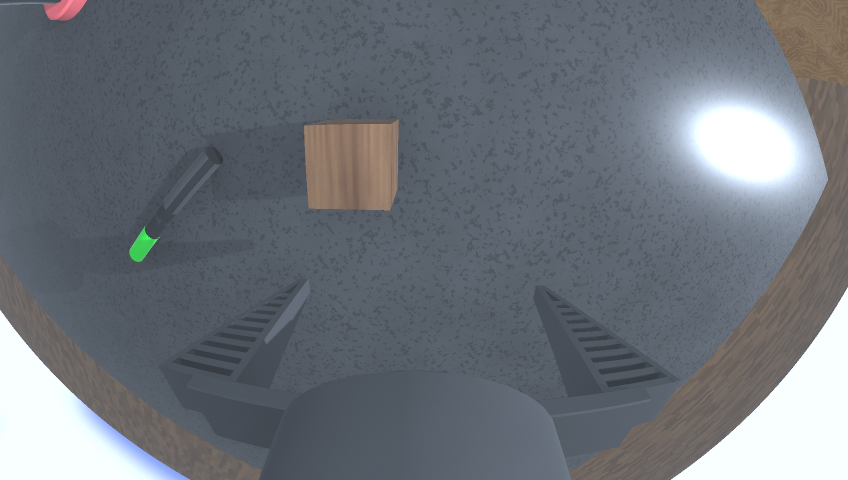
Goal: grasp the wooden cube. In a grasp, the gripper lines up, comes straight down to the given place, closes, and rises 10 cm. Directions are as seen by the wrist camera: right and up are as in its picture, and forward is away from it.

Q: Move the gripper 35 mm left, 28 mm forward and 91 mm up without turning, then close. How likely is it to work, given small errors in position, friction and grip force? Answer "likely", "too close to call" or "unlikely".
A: too close to call

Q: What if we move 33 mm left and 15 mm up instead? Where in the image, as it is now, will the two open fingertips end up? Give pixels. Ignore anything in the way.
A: [244, 250] and [460, 258]

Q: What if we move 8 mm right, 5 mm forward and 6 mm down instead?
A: [330, 297] and [547, 302]

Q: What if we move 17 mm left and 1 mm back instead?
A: [273, 284] and [497, 293]

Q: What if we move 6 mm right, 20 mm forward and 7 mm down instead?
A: [334, 294] and [532, 299]
